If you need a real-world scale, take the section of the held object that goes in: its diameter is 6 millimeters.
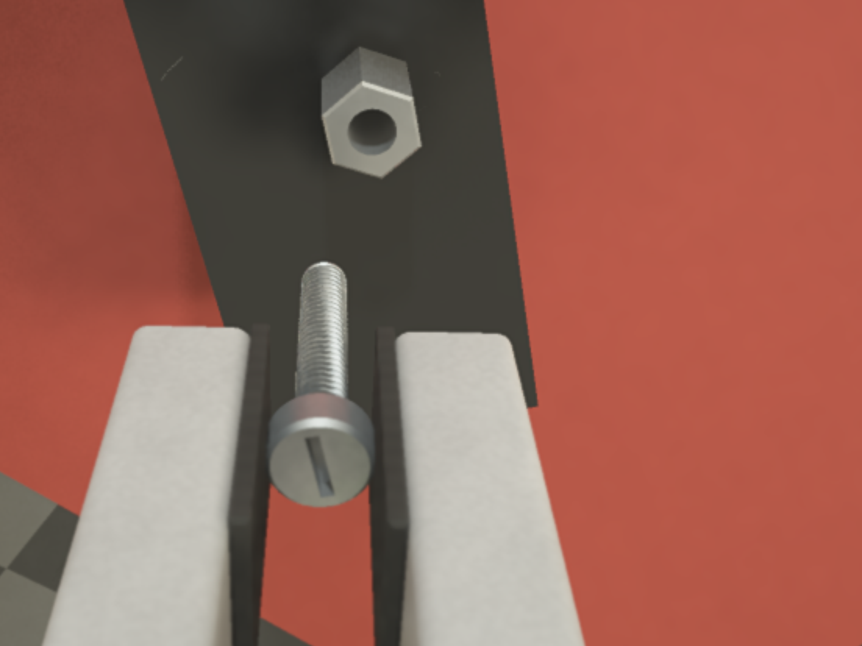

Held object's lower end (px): (324, 281)
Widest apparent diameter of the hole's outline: 49 px
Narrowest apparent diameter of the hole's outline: 46 px
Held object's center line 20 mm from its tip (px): (322, 362)
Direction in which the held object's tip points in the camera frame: [-0.01, -0.54, 0.84]
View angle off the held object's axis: 28°
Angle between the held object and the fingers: 0°
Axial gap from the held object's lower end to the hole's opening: 6.9 mm
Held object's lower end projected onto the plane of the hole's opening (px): (323, 255)
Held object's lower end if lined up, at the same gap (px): (374, 154)
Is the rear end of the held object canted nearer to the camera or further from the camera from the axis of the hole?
Nearer
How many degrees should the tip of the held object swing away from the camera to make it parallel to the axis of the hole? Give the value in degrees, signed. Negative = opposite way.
-2
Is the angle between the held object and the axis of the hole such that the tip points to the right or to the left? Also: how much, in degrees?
1° right
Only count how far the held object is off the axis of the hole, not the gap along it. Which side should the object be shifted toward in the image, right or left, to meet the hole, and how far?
Right, 7.1 mm
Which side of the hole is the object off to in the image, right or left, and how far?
Left, 7.1 mm
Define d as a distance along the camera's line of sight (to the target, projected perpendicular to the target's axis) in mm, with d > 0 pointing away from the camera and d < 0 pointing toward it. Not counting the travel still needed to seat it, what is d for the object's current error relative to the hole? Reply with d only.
17.5
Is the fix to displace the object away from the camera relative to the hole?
No
